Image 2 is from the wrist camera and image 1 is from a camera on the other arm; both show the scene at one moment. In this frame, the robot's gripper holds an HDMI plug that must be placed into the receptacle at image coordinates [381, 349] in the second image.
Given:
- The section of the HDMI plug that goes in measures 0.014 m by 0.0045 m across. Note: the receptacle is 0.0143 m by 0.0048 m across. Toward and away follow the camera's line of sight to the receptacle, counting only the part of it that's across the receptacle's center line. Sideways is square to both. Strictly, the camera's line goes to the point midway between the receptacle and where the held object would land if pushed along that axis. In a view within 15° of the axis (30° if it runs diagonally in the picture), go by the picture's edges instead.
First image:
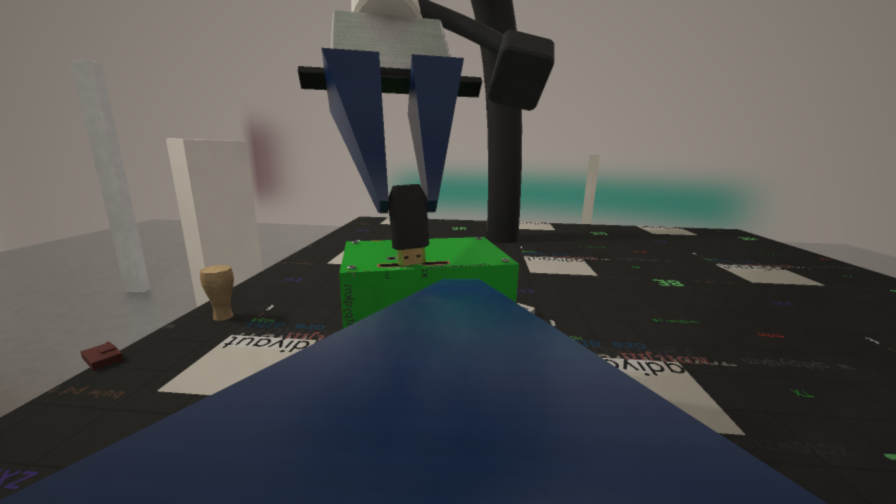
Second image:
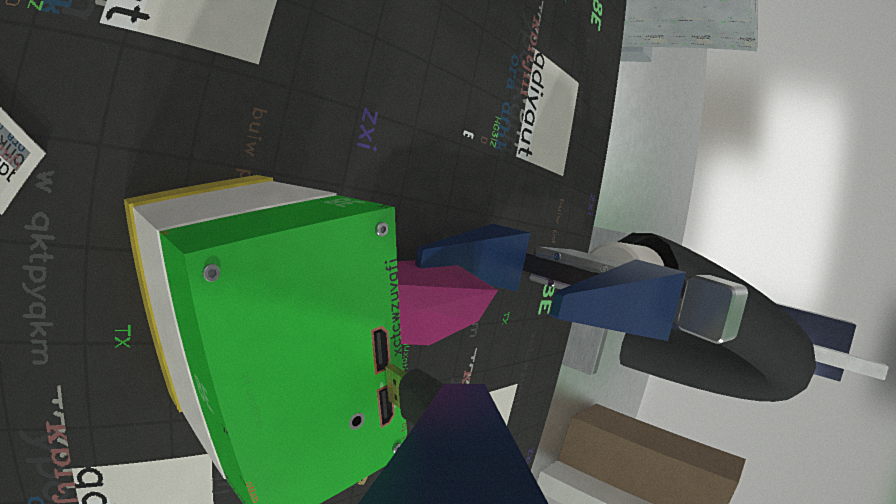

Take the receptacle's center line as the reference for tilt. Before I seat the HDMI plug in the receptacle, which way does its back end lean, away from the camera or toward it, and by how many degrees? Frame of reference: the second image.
Away from the camera, by 2 degrees.
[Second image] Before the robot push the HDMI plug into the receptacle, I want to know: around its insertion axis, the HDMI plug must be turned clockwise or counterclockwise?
Clockwise
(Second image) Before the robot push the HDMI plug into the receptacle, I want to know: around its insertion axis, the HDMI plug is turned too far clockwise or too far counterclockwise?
Too far counterclockwise
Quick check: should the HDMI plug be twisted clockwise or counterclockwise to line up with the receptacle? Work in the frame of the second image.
clockwise
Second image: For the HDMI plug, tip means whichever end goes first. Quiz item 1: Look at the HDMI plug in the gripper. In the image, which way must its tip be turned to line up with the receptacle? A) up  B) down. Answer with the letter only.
B
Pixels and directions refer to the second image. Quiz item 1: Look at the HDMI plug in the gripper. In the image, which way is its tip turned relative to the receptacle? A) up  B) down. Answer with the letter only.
A
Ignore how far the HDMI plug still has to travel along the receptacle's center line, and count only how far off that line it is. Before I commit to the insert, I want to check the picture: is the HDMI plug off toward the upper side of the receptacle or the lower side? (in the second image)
It's off toward the lower side in the picture.
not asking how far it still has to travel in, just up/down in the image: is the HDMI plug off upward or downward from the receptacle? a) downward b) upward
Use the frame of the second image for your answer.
a
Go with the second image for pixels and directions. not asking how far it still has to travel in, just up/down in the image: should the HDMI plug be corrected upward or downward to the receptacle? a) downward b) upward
b
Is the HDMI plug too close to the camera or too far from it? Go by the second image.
Too far
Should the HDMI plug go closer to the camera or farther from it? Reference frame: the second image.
Closer
